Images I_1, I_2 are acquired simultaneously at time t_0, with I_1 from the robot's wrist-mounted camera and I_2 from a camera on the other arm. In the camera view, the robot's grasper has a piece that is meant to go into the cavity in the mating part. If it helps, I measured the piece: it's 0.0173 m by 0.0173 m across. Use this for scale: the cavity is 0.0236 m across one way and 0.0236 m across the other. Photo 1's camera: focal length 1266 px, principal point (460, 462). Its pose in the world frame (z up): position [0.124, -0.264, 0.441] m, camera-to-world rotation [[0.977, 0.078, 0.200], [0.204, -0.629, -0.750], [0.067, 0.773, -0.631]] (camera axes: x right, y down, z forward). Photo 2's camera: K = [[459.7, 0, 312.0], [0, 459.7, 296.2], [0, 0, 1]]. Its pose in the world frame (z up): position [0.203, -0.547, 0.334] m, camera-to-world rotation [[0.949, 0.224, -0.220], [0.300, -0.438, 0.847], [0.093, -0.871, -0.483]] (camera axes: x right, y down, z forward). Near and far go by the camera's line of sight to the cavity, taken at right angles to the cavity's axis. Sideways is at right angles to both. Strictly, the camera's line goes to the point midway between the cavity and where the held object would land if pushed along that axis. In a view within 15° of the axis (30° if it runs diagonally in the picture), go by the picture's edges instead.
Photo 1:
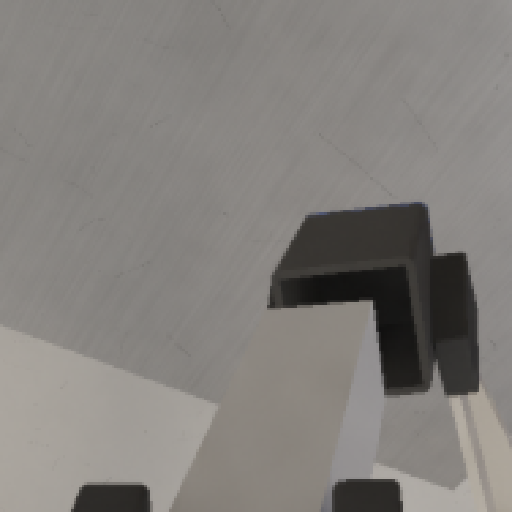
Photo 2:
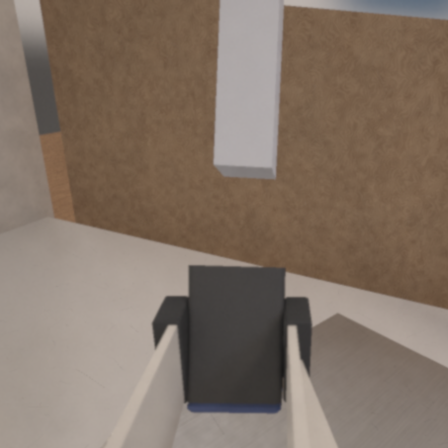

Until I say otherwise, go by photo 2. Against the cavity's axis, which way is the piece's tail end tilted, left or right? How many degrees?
1° right
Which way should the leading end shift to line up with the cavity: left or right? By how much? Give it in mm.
1.0 mm left
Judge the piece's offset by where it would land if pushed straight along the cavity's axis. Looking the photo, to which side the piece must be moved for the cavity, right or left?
Left
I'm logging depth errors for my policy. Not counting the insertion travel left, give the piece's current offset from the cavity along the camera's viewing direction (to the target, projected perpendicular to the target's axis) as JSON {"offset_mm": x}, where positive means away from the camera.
{"offset_mm": 6.8}
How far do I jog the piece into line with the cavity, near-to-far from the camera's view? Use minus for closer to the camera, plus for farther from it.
-6.8 mm
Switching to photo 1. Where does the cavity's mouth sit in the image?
(352, 333)
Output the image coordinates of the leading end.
(326, 355)
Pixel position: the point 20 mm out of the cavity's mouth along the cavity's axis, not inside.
(338, 372)
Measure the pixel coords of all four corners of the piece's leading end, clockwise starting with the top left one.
(265, 309), (372, 300), (385, 400), (282, 408)
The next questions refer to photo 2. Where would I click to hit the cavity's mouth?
(241, 266)
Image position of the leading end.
(246, 172)
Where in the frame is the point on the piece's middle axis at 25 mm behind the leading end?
(249, 91)
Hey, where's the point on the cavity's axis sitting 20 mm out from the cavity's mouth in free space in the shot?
(242, 200)
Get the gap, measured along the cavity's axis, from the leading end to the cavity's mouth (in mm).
29.7
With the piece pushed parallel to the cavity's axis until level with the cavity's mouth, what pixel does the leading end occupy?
(244, 266)
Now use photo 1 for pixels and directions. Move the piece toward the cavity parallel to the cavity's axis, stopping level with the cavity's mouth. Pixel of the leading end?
(348, 298)
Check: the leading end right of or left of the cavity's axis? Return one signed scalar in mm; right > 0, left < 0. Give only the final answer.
-2.9
